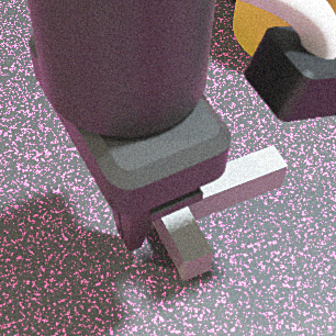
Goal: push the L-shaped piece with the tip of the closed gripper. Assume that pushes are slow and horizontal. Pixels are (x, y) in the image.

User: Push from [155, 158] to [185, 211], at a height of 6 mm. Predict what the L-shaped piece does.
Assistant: It slides, and turns counterclockwise by about 25° (seen from above).
